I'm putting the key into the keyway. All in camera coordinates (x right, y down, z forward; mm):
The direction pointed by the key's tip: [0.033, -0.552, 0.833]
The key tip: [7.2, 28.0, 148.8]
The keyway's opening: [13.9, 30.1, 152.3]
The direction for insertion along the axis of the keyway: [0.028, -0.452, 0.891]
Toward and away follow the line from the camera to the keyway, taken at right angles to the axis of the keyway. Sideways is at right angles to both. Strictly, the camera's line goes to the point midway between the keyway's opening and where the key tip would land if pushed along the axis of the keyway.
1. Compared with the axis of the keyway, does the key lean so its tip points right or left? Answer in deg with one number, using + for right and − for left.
+0.8
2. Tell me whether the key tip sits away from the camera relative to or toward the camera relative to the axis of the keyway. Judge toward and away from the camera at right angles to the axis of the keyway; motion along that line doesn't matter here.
Toward
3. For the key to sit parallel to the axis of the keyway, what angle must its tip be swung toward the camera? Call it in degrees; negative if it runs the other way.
-6.6
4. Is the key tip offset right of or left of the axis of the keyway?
Left
